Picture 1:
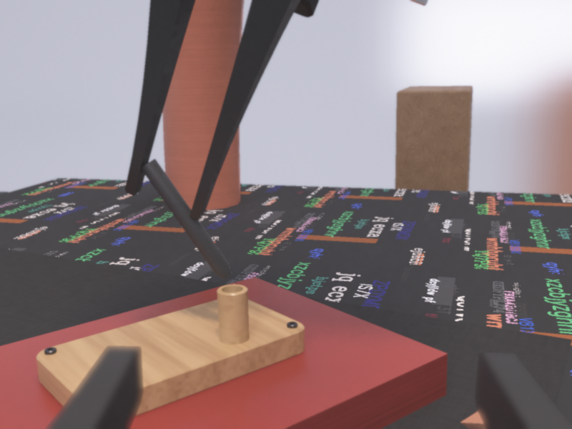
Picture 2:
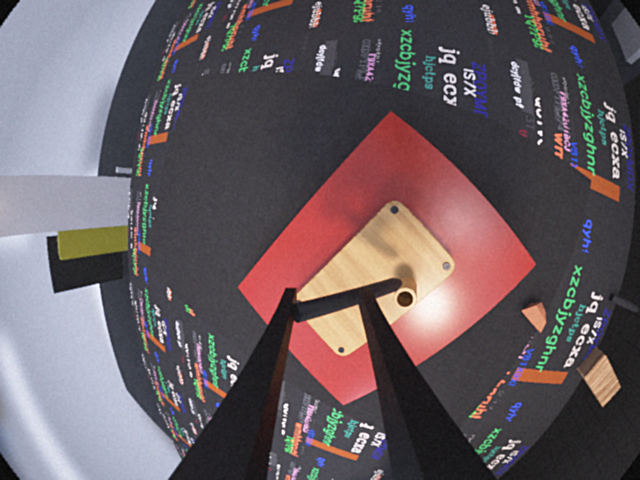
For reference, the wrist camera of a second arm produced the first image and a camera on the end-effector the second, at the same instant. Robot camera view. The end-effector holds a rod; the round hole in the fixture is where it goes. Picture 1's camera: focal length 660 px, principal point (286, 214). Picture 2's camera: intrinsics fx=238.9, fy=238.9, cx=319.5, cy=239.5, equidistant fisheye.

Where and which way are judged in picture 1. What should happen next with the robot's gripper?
Tilt the rod's tail end 32 degrees right and 7 degrees toward the camera, pivoting on its tip. Shift the rod 1.6 mm right and 9.1 mm toward the camera. Then slide it straight in.
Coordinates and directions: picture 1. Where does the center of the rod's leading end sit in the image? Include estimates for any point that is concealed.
(227, 276)
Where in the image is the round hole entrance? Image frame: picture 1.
(232, 289)
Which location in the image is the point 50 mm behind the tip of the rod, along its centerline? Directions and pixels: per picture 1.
(153, 171)
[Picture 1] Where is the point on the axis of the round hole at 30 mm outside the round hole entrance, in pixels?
(229, 212)
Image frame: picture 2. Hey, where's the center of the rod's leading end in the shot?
(399, 282)
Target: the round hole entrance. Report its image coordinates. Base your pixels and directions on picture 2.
(405, 299)
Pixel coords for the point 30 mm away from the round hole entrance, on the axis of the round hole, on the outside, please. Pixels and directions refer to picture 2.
(400, 326)
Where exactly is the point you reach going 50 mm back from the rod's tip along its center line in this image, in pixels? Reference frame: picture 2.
(305, 310)
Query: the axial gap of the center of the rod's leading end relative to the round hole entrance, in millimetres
2.2 mm
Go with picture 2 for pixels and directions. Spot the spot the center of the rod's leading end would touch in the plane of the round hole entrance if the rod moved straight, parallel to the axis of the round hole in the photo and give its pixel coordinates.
(399, 281)
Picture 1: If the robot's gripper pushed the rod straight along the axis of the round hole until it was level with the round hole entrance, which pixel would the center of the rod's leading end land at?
(227, 281)
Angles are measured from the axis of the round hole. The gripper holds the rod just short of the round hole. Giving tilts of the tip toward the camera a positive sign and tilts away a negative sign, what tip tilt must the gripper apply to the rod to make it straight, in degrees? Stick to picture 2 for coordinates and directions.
-5°
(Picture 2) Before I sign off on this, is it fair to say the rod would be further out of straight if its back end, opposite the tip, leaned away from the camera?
Yes
